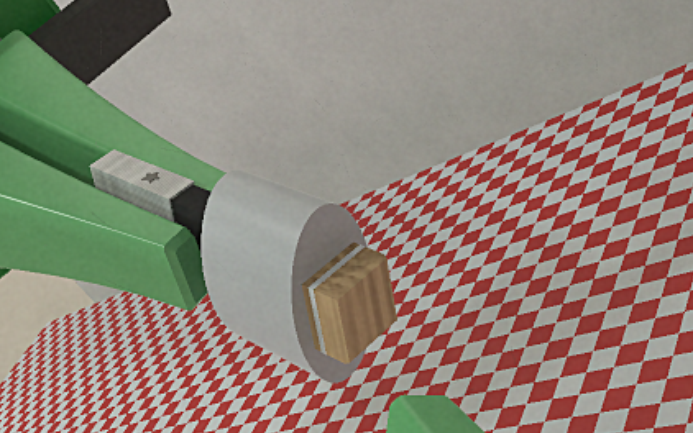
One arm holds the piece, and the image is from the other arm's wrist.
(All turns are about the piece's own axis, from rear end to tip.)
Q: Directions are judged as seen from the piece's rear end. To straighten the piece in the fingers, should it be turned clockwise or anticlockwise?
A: Clockwise

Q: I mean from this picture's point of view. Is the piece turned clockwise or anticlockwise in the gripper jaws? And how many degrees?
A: 7° clockwise

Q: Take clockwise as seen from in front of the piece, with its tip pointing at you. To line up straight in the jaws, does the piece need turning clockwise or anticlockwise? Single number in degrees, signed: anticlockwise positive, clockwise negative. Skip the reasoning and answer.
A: 7
